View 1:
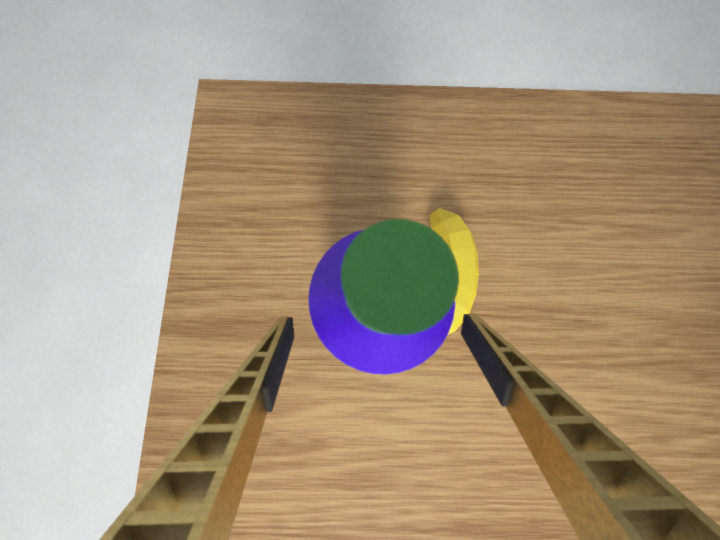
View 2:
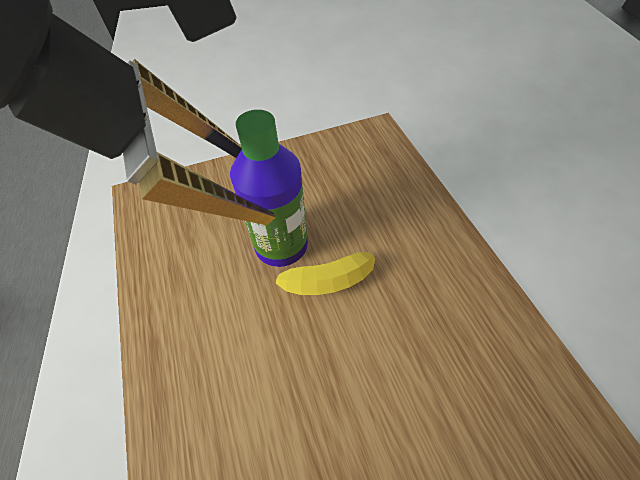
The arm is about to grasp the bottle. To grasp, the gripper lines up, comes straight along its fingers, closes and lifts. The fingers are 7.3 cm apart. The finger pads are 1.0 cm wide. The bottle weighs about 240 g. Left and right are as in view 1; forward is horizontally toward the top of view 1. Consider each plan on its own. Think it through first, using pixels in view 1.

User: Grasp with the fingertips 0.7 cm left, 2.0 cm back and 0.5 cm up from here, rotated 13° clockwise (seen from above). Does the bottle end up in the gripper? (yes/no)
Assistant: Open fingertips: (275, 357) and (453, 395)
Their height above the table: 10.2 cm
Way in: clear.
The fingers overlap it by 0.2 cm from their tips.
They meet a corner or a slope.
That's too steep for friction to hold.
Answer: no

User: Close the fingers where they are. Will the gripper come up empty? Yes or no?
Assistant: Open fingertips: (293, 326) and (461, 323)
Their height above the table: 9.6 cm
Way in: clear.
The fingers overlap it by 2.7 cm from their tips.
Width at the pads: 5.5 cm
Once gripped, the pads press on it about 15° from head-on.
Weight: about 240 g
Center of mass: (374, 306)
The pads can hold that.
Answer: No
